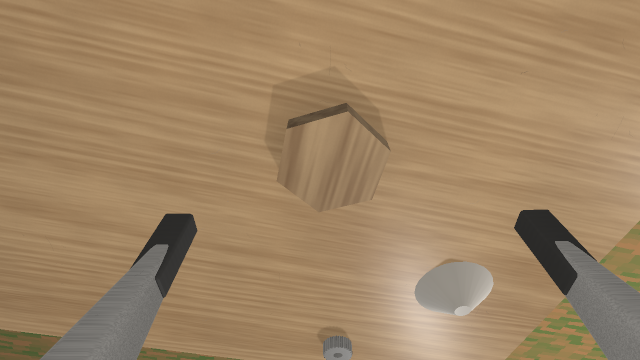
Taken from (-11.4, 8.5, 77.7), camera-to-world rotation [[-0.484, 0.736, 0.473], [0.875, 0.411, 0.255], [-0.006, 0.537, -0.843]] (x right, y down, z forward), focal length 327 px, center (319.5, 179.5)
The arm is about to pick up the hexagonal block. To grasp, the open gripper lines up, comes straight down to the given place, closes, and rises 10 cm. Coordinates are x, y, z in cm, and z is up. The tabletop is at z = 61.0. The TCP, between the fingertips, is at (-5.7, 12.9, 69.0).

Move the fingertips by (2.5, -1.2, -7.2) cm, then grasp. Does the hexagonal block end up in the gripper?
Yes.

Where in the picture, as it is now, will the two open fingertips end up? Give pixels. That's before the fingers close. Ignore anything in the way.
(204, 161) and (400, 158)
